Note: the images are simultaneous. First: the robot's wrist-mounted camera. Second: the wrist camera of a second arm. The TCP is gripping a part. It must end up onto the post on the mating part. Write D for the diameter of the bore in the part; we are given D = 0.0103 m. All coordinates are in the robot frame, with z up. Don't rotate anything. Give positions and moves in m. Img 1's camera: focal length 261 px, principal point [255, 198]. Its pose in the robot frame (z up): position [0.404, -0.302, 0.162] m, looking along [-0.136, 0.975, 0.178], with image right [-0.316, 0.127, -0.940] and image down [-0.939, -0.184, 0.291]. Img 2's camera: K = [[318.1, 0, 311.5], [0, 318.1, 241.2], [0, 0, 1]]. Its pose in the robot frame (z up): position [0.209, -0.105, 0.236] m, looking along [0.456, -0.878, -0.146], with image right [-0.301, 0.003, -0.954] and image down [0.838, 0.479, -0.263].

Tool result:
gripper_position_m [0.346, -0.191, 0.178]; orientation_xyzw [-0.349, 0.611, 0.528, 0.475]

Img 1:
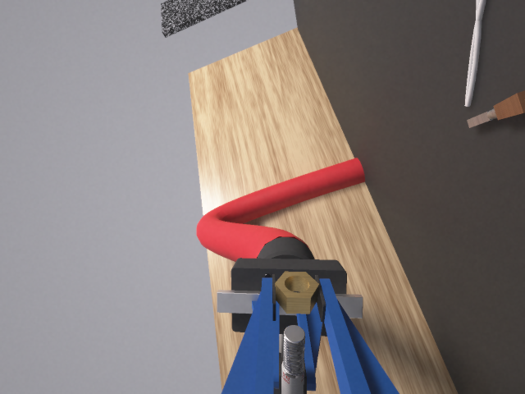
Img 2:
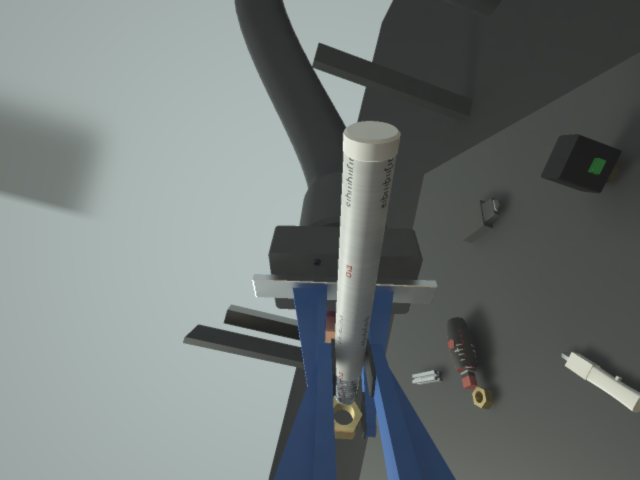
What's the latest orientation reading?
[-0.349, 0.611, 0.528, 0.475]
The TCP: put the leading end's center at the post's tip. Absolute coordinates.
[0.328, -0.187, 0.184]
